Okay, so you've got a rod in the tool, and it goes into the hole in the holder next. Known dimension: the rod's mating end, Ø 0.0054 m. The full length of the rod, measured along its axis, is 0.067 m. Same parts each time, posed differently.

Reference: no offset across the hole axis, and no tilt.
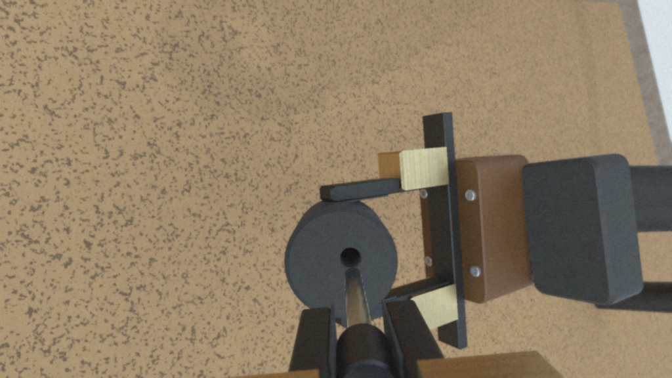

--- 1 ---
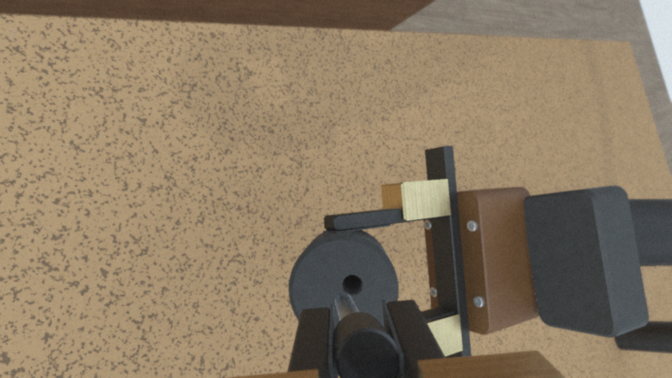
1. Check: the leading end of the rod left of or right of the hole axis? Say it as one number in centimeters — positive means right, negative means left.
-0.26
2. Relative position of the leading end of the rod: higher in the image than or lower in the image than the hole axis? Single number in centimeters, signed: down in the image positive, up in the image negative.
-0.12
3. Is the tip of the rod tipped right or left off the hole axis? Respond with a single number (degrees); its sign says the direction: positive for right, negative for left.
-5

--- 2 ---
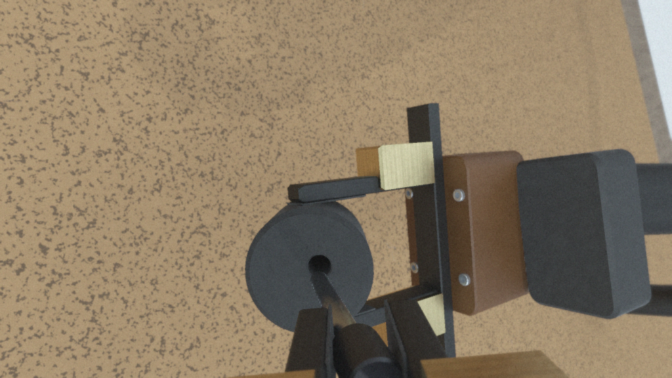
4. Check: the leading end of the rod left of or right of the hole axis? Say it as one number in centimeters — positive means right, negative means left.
0.01
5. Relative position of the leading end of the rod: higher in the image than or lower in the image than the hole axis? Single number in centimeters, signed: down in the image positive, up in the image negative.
0.26
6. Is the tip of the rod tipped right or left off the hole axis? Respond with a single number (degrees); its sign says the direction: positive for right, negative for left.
-10

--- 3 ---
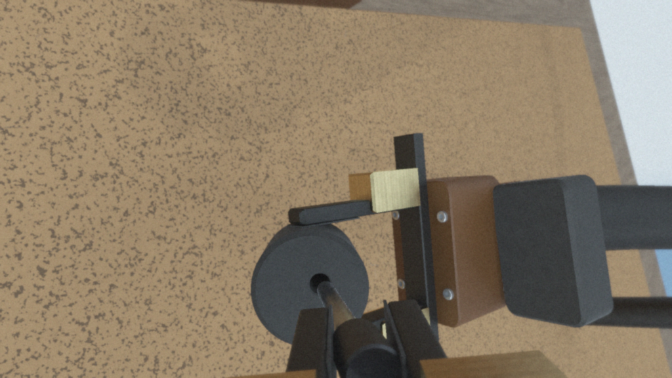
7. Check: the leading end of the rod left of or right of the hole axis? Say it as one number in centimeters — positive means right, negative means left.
0.14
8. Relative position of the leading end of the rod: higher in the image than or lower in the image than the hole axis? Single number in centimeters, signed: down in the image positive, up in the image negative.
-0.28
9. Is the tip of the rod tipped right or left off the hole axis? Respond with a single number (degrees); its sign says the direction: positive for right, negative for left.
-5
